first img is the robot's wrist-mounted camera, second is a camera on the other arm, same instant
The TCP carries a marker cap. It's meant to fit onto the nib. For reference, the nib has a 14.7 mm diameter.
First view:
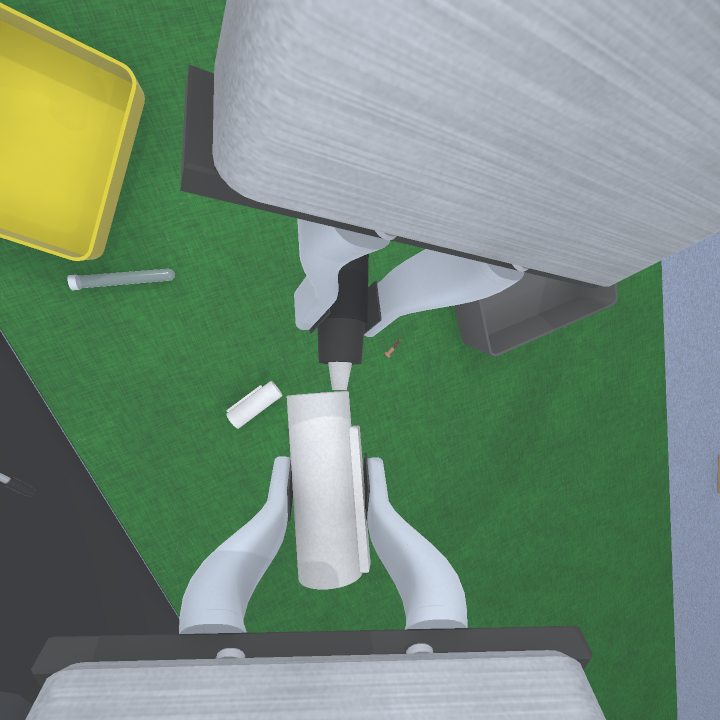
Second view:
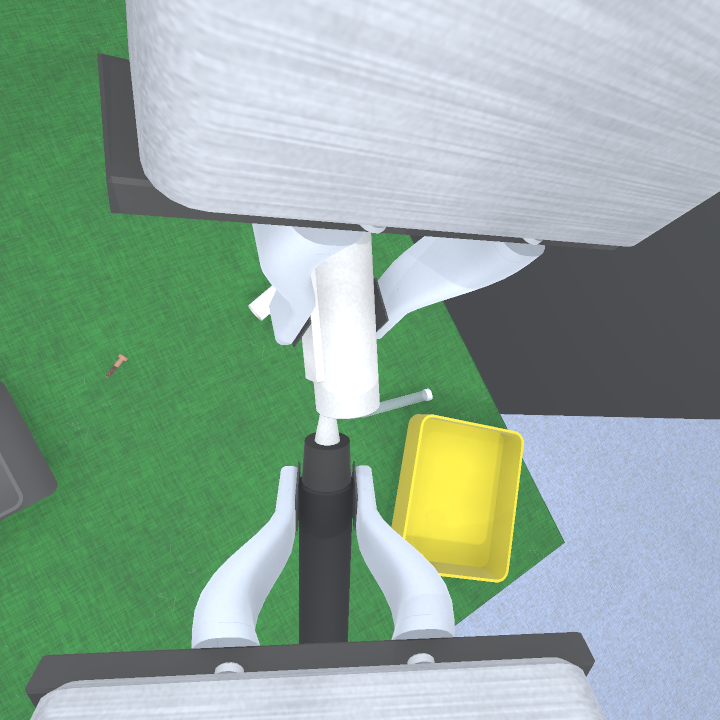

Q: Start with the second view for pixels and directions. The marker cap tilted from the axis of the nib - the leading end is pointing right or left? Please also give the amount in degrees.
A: 6° right

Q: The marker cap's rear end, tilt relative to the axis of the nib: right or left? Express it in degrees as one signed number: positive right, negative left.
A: -6

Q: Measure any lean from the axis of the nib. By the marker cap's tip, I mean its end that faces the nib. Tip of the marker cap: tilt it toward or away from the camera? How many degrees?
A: Toward, 2°

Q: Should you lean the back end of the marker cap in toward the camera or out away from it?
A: away

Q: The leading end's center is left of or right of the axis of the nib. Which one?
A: Right

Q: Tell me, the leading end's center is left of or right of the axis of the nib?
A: Right

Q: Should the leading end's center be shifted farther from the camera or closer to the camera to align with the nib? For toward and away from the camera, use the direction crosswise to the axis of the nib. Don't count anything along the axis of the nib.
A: Closer

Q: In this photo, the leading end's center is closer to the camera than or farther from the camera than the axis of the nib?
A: Farther
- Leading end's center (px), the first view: (317,393)
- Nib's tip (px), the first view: (339,390)
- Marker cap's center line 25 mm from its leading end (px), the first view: (323,477)
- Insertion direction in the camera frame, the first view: [0.02, -0.99, 0.10]
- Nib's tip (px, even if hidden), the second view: (327,413)
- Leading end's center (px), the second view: (348,406)
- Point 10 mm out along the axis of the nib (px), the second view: (328,379)
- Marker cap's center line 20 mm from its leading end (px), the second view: (343,340)
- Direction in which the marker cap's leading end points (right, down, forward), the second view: [0.06, 0.96, 0.27]
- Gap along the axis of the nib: 1.1 mm
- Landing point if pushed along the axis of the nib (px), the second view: (347,410)
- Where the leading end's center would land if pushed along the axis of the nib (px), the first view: (318,389)

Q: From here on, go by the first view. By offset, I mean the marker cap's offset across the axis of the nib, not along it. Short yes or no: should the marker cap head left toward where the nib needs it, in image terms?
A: No

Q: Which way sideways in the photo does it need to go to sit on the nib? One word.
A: right
